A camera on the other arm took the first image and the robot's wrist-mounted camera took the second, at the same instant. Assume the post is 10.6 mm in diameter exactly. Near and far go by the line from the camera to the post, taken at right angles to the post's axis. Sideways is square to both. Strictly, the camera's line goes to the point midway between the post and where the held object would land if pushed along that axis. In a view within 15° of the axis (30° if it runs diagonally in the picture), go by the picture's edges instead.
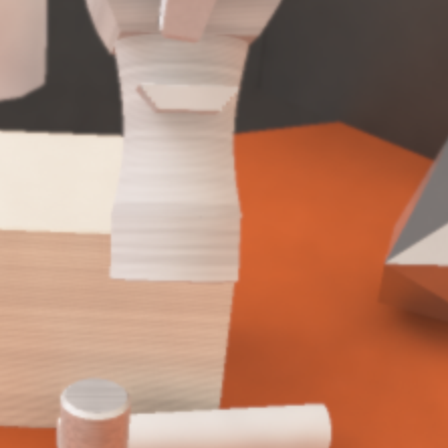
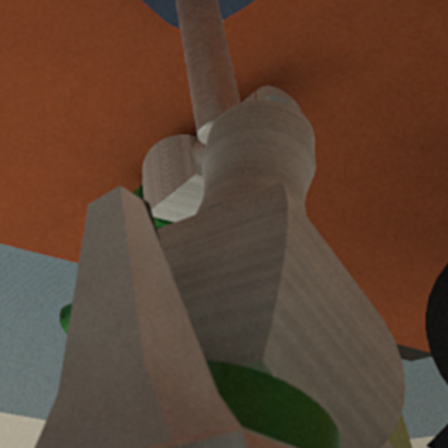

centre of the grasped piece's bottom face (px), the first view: (173, 280)
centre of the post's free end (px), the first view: (95, 395)
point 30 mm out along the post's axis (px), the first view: (103, 209)
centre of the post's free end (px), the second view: (221, 134)
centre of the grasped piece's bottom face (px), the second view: (258, 141)
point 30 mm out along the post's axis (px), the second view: (243, 246)
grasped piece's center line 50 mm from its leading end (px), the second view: (238, 321)
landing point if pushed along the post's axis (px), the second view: (247, 89)
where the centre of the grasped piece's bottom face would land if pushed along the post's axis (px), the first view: (167, 359)
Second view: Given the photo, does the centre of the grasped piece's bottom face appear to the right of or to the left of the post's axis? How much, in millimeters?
right, 6.8 mm
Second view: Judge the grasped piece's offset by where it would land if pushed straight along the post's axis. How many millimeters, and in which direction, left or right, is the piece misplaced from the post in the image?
6.8 mm, right
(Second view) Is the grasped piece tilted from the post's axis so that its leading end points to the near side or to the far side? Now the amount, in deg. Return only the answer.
far side, 25°
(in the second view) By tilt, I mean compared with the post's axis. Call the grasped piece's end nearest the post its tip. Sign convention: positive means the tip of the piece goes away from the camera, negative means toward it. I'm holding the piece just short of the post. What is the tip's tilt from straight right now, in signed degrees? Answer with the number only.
25
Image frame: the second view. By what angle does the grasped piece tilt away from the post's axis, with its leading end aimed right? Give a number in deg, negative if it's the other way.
9
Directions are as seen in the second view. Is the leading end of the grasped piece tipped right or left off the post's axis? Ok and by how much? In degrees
right, 9°
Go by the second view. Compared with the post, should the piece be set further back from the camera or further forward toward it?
Further back
